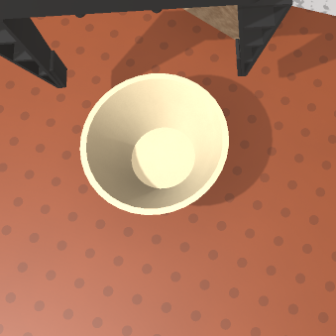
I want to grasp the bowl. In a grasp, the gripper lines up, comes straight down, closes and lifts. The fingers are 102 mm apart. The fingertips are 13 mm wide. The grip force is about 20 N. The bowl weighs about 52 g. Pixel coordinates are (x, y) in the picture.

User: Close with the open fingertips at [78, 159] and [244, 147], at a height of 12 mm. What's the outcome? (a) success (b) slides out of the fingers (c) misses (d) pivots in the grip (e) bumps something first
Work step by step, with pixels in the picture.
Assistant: Way in: clear.
The fingers overlap it by 27 mm from their tips.
Width at the pads: 82 mm
Once gripped, the pads press on it about 25° from head-on.
Weight: about 52 g
Center of mass: [160, 151], 0 mm horizontally from the middle of where it's gripped
The pads can hold that.
Answer: a
